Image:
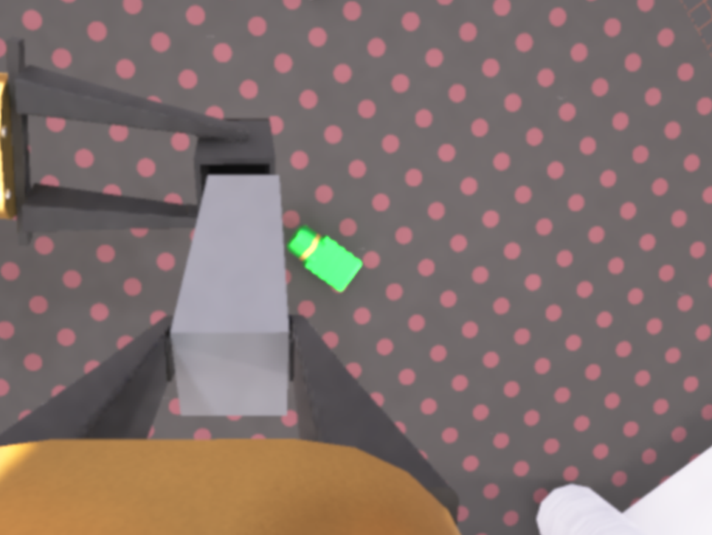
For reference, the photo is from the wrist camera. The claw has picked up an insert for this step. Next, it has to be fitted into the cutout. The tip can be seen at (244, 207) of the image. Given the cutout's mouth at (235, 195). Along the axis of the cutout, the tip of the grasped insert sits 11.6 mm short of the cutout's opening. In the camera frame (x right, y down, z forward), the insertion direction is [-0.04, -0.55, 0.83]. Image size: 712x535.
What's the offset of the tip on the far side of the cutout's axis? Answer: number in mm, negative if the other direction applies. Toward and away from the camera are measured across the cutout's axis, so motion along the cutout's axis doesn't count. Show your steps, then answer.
Tip at (244, 207), cutout at (235, 195)
Gap along the axis ≈ 11.6 mm
Pushed straight in, it lands at (244, 198)
Its miss has a component of 2.5 px away from the camera
Scale that way ≈ 1.65 px/mm
Offset = 2.5 / 1.65 = 1.5 mm
=> +1.5
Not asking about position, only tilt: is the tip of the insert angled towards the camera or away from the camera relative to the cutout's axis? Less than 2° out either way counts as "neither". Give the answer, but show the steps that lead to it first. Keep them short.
If it were straight, the insert would be seen about 26° from end-on
It's seen about 25° from end-on
Its tail end leans 26 - 25 = 1° towards the camera, so its tip points away from the camera
=> neither
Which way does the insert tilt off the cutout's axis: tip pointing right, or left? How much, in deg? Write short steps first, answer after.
Tip at (244, 207)
50 mm back along its center line: (240, 254)
If it were straight, that would be at (244, 255)
The difference has a component of 3.8 px left
At about 2.18 px/mm, that's 3.8 / 2.18 = 1.7 mm
Its tail end leans asin(1.7 / 50) = 2° that way, so its tip points right
=> 2° right
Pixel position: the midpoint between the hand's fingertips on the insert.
(235, 332)
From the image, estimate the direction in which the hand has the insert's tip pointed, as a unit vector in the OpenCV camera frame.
[0.00, -0.54, 0.84]
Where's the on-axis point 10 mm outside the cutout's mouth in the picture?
(235, 203)
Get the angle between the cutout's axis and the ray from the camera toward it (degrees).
25
